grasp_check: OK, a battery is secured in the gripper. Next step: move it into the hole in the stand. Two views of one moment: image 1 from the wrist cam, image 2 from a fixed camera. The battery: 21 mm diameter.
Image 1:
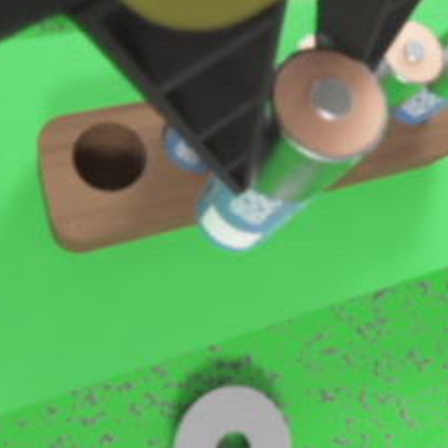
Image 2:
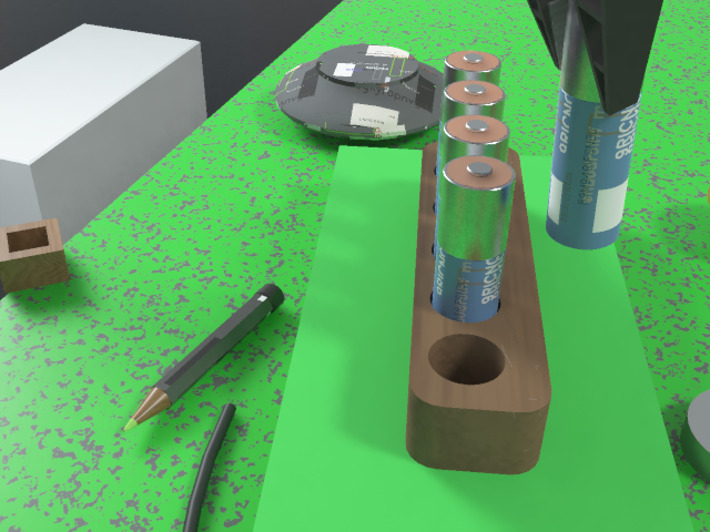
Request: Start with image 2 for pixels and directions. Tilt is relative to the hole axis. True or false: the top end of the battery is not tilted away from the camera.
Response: True
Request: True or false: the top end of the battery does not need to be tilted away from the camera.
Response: False
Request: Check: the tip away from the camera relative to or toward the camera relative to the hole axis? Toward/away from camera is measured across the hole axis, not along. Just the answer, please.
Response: away
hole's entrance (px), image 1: (110, 156)
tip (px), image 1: (233, 212)
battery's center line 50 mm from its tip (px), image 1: (292, 144)
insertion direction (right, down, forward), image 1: [-0.30, 0.34, 0.89]
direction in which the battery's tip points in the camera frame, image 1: [-0.25, 0.38, 0.89]
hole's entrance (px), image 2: (466, 358)
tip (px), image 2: (582, 229)
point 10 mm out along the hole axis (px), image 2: (469, 332)
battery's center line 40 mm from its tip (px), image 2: (598, 105)
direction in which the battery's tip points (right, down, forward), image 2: [0.05, 0.80, 0.60]
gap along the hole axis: 32.9 mm
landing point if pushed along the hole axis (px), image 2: (564, 318)
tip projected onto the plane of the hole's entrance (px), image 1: (205, 235)
